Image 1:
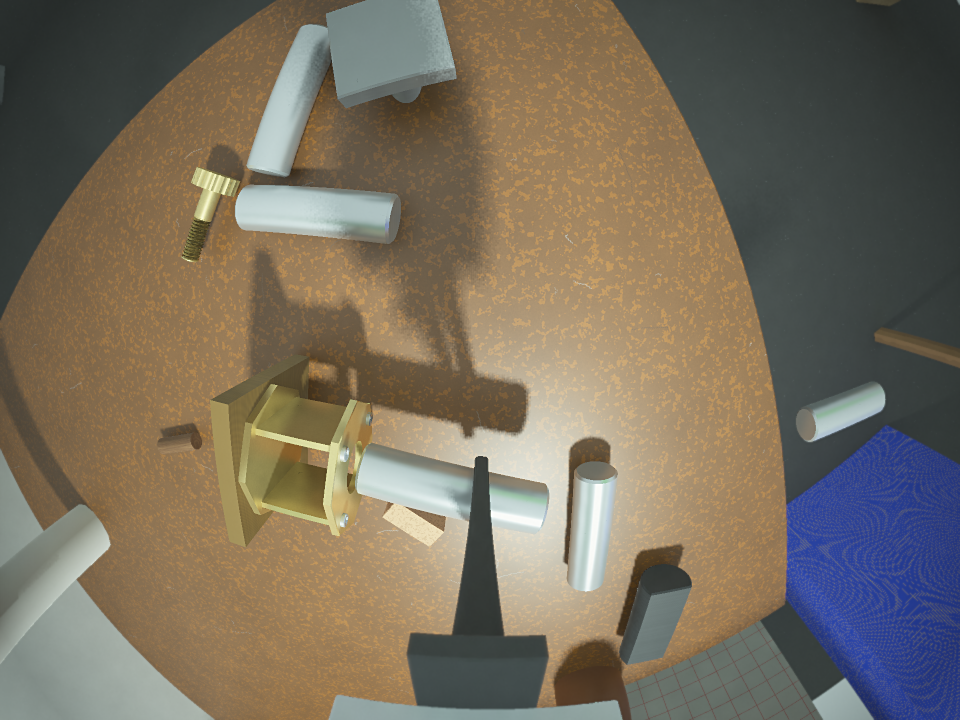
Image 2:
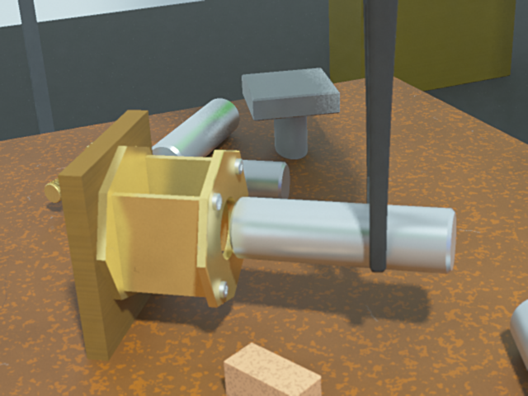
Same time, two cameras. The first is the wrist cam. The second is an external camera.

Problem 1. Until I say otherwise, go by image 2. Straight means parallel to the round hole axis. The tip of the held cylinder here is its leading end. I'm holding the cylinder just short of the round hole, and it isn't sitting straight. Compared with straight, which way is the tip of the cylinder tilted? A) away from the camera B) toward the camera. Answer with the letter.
A
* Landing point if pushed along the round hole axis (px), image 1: (355, 465)
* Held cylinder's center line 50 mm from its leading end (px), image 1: (465, 493)

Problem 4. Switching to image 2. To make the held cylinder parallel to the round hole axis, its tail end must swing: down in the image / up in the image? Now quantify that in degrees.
0°
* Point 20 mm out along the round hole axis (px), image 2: (276, 230)
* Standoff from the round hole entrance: 0.39 cm

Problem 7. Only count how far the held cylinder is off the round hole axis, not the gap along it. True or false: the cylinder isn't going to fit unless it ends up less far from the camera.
True
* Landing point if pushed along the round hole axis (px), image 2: (229, 226)
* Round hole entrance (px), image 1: (355, 467)
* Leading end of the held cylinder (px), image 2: (238, 227)
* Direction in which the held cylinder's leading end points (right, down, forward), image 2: [-0.95, -0.05, 0.29]
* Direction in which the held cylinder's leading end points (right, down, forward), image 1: [-0.97, -0.23, -0.01]
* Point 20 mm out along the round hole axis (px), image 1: (395, 475)
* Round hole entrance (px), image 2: (228, 227)
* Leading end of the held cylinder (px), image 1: (362, 467)
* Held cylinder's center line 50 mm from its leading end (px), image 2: (357, 235)
